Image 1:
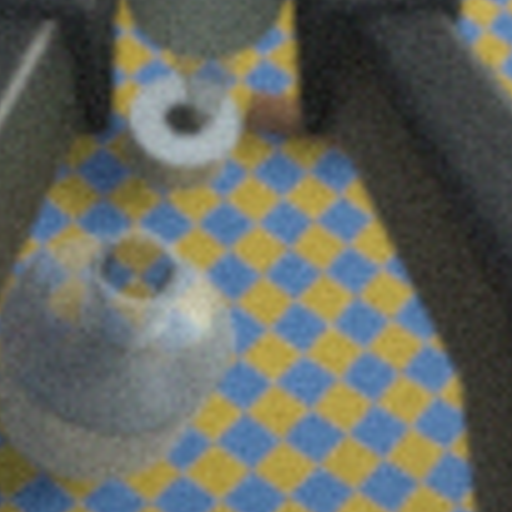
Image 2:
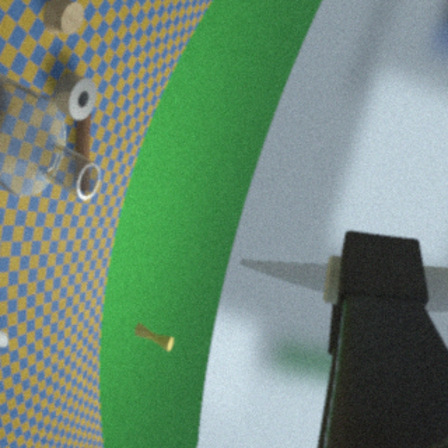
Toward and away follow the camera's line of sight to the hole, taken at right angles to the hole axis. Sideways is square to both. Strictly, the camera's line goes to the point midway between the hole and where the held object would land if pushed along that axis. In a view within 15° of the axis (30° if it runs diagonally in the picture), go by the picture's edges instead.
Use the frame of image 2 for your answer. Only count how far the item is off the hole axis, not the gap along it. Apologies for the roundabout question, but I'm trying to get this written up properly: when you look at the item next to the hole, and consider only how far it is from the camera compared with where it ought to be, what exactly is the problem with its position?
It's too close to the camera
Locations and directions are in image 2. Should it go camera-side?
No.
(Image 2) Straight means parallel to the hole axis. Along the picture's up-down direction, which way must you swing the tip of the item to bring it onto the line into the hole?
Upward
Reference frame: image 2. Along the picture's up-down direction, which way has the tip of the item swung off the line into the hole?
Downward
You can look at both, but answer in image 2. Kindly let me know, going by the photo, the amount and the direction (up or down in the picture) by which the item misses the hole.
Down, 4 mm
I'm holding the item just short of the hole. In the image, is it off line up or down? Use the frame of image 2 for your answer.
down
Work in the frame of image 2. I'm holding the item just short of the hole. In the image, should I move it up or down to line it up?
up
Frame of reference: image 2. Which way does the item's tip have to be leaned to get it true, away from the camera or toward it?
Toward
